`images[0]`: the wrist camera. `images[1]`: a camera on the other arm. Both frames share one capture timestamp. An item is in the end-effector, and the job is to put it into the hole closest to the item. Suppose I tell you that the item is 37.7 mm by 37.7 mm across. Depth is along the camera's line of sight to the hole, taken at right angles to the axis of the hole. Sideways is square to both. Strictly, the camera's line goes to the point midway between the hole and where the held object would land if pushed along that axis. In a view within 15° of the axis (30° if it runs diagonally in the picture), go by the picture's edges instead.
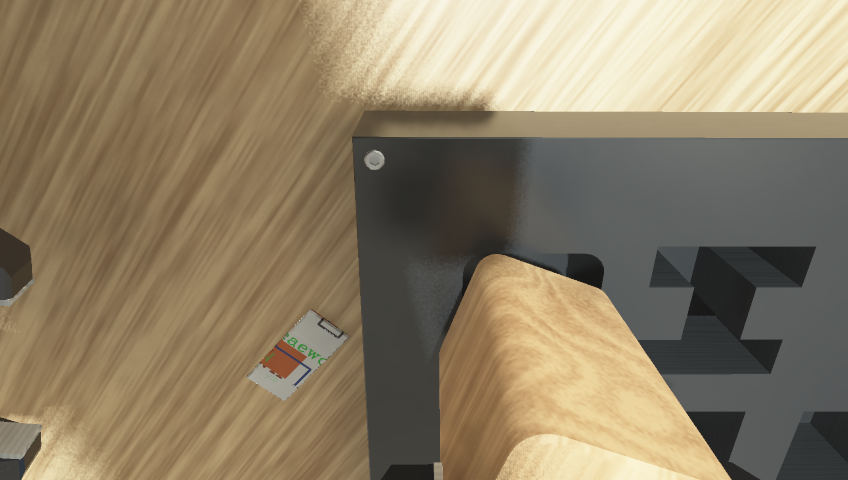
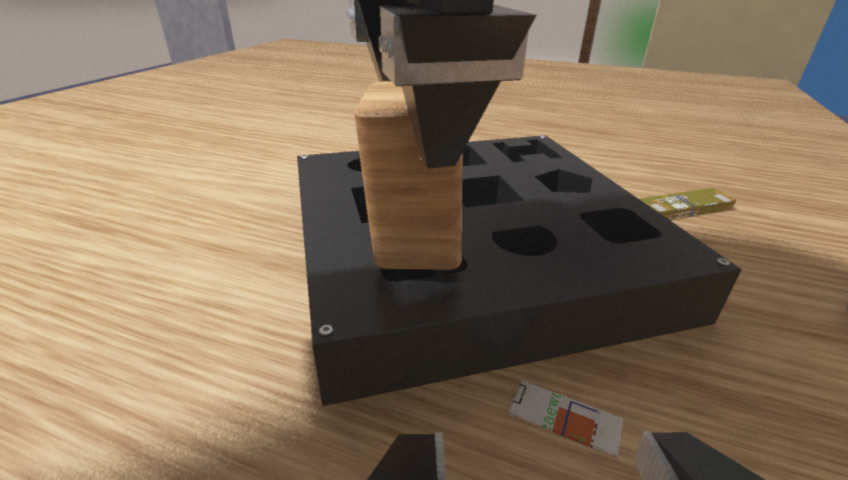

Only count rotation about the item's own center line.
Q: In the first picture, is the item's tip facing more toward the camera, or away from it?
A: Away
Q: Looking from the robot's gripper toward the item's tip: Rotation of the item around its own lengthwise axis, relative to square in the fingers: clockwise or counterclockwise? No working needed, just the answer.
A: Clockwise
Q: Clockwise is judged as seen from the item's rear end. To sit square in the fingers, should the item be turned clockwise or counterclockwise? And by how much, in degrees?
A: 20° counterclockwise
